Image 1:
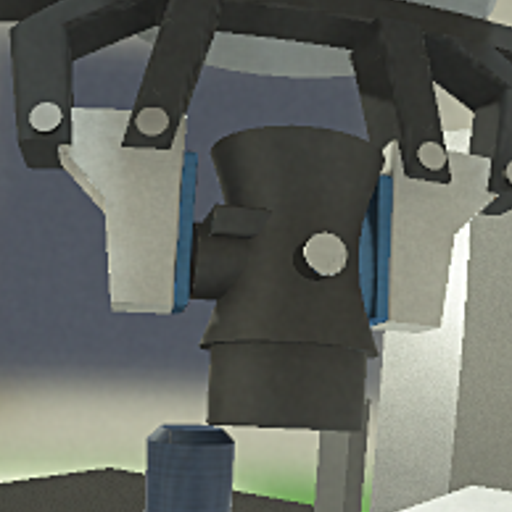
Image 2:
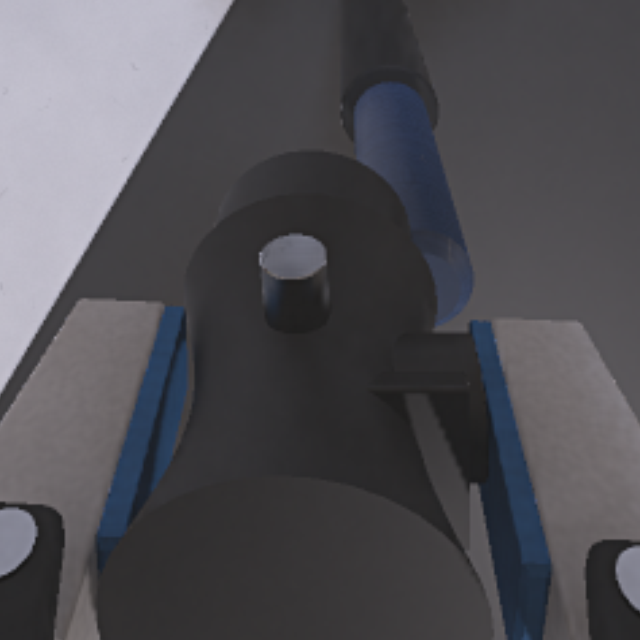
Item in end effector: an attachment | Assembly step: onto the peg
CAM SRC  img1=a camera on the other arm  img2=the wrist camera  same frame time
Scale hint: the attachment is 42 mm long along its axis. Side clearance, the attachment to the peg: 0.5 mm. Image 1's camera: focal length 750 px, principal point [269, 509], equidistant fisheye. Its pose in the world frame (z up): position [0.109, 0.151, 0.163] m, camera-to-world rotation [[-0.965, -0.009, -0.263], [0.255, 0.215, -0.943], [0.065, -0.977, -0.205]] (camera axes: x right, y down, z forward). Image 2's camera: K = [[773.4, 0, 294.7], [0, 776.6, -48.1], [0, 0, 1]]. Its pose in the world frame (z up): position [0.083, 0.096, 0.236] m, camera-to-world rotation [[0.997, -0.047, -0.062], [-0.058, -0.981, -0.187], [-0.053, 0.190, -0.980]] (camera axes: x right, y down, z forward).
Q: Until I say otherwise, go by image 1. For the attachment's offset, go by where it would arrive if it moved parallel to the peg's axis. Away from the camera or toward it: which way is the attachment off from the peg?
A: toward

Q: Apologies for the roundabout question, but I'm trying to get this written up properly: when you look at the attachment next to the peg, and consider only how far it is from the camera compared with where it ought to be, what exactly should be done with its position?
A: Move it farther from the camera

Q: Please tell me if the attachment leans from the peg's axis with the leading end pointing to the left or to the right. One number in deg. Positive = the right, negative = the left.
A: 1

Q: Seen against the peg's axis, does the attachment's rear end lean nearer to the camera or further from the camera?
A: Further

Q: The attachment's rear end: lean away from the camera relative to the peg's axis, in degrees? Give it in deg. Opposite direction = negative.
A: 5
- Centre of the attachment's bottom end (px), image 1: [284, 428]
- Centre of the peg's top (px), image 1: [191, 427]
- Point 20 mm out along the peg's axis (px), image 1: [199, 298]
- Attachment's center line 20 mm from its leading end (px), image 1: [291, 295]
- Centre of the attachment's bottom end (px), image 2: [312, 235]
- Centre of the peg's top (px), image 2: [419, 289]
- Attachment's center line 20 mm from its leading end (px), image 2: [305, 369]
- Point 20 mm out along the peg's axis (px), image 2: [441, 417]
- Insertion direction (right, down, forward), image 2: [0.05, -0.19, 0.98]
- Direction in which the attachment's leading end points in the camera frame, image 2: [0.06, -0.28, 0.96]
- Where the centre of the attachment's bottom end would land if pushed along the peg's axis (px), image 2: [313, 230]
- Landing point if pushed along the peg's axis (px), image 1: [284, 435]

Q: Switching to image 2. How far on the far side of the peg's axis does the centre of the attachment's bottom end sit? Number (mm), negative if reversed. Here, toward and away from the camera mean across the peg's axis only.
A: -8.4
